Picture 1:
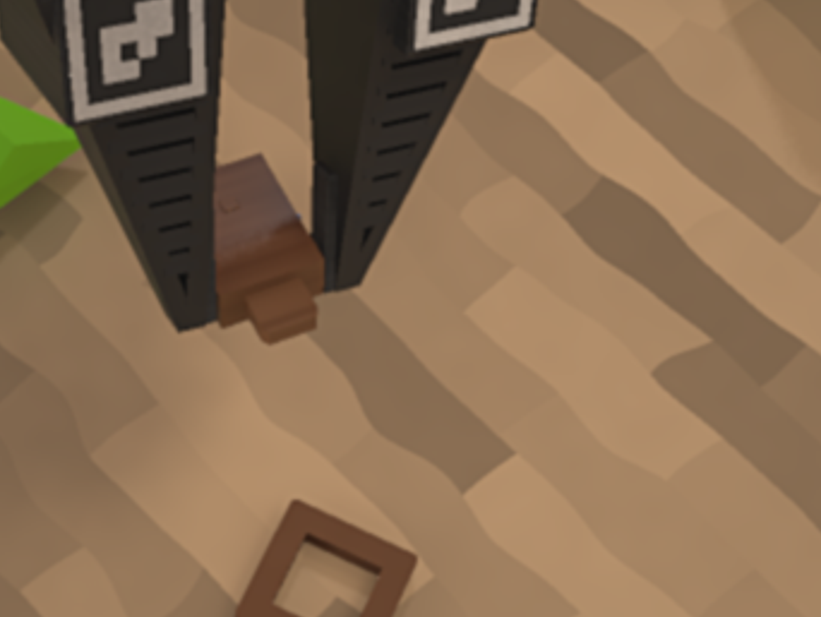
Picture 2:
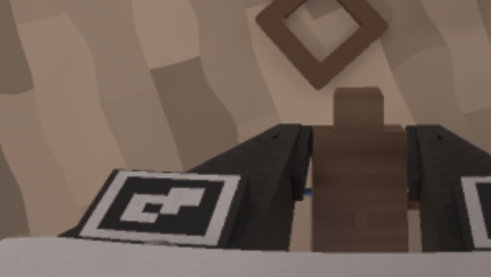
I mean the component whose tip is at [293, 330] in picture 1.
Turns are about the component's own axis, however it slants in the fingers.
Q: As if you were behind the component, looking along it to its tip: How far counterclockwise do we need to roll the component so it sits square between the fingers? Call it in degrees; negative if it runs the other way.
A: 7
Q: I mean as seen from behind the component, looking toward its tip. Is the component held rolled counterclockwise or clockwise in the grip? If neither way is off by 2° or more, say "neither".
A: clockwise
